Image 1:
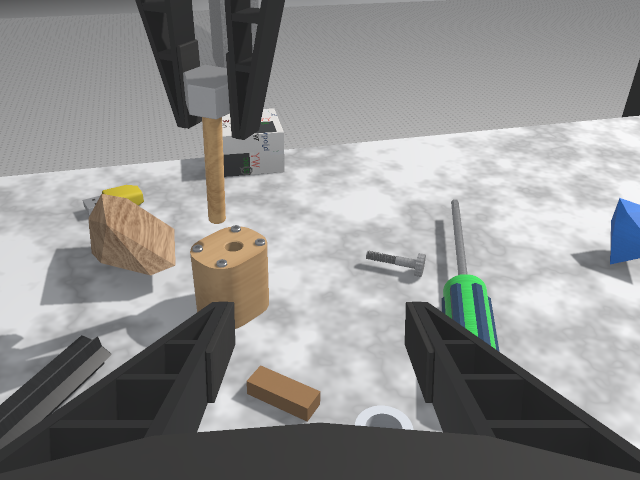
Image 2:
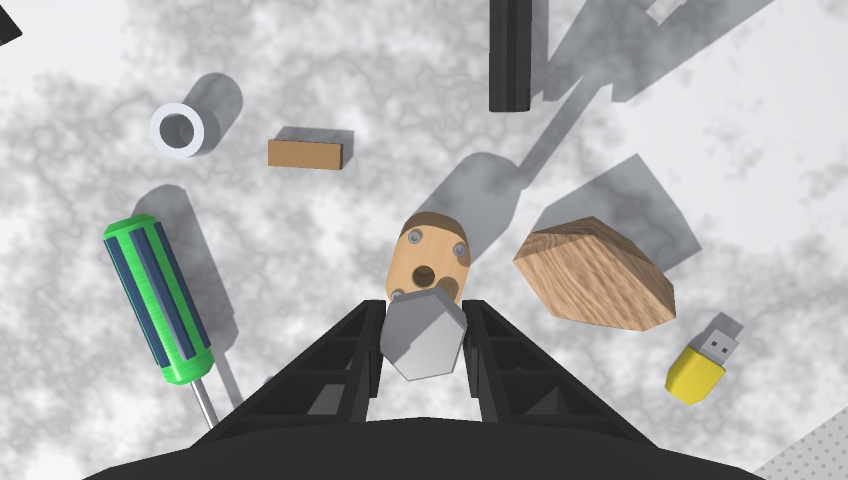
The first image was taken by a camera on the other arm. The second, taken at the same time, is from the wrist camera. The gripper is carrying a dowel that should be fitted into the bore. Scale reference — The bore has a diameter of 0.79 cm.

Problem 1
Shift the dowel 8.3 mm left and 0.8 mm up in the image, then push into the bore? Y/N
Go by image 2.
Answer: No. Tilt the dowel's tail end 6 deg right and 6 deg down in the image, pivoting on its tip. Then make that move, and push it straight in.
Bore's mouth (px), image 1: [233, 245]
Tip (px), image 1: [217, 218]
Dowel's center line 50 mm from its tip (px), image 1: [212, 119]
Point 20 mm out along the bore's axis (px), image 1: [230, 207]
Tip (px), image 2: [447, 287]
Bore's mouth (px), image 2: [423, 276]
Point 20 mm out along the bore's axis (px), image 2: [422, 292]
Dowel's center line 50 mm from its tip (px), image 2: [430, 321]
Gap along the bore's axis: 11.7 mm
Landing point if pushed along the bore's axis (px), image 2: [447, 278]
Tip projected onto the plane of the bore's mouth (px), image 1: [218, 240]

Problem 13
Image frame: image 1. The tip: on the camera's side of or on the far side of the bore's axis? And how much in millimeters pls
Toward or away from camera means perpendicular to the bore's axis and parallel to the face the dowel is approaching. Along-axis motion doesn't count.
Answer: Far side, 5.4 mm

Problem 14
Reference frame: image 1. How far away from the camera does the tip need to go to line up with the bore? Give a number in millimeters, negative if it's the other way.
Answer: -5.4

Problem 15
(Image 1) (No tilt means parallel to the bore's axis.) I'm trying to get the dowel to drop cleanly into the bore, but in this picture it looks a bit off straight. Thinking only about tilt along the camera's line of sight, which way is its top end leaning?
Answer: Toward the camera

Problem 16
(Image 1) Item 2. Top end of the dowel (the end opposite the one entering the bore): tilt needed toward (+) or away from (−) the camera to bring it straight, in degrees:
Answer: -8°

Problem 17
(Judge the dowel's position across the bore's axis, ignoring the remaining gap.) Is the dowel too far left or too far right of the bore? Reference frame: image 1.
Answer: left
